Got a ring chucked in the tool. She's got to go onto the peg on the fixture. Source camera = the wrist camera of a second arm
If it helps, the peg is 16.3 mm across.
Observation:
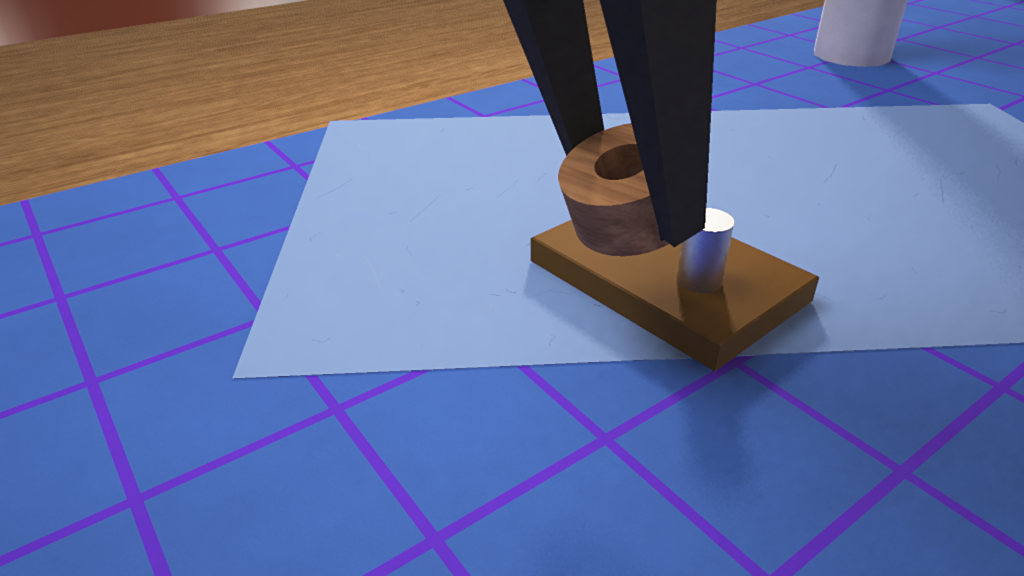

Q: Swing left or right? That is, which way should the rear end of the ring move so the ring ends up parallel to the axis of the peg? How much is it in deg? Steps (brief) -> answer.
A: Lower end at (636, 212)
20 mm back along its center line: (622, 161)
If it were straight, that would be at (642, 153)
The difference has a component of 17.9 px left
At about 3.38 px/mm, that's 17.9 / 3.38 = 5.3 mm
Its rear end leans asin(5.3 / 20) = 15° that way, so its lower end points right
=> 15° right
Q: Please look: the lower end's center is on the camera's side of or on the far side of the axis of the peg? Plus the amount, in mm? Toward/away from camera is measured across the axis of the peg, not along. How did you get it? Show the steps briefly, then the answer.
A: Lower end at (636, 212), peg at (709, 219)
Gap along the axis ≈ 12.0 mm
Pushed straight on, it lands at (632, 245)
Its miss has a component of 35.1 px towards the camera
Scale that way ≈ 1.47 px/mm
Offset = 35.1 / 1.47 = 23.9 mm
=> 23.9 mm to the camera's side
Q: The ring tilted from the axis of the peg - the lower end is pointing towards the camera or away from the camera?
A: Away
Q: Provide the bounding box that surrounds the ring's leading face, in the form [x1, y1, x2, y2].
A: [575, 173, 700, 256]
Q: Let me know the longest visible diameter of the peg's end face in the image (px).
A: 49
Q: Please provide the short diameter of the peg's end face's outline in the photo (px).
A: 22
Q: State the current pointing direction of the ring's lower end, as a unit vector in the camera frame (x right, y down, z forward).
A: [0.31, 0.69, 0.66]
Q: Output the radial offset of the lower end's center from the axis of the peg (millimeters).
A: 33.7
